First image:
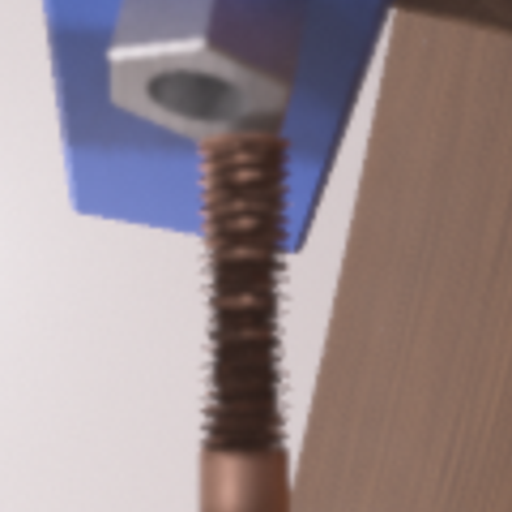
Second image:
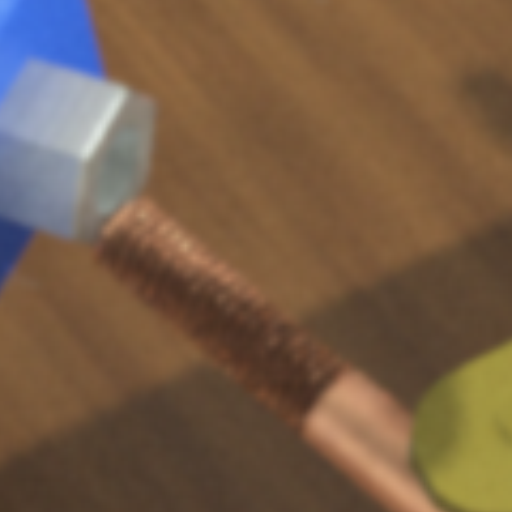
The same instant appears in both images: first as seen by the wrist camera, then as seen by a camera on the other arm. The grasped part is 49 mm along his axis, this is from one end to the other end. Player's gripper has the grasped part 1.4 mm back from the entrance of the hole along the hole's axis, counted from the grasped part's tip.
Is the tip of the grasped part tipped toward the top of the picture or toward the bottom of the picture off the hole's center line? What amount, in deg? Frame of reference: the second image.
20 degrees up
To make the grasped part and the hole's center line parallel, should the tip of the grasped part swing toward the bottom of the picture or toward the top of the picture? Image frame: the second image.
Down
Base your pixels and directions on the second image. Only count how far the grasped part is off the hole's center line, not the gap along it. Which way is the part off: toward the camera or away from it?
Away from the camera, 2.1 mm.
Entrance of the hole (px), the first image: (198, 96)
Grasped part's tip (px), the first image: (244, 139)
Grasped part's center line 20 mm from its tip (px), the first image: (244, 379)
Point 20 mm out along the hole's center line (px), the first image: (149, 326)
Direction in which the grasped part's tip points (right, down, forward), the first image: [0.00, -0.99, -0.16]
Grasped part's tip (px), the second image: (120, 229)
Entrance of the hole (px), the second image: (117, 170)
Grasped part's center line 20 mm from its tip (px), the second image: (280, 362)
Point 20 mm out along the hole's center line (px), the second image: (314, 234)
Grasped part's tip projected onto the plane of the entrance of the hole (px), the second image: (107, 225)
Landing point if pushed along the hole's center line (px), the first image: (247, 125)
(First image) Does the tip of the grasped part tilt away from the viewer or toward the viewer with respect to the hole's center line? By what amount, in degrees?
17 degrees toward
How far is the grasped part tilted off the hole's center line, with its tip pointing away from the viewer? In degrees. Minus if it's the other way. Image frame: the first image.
-17
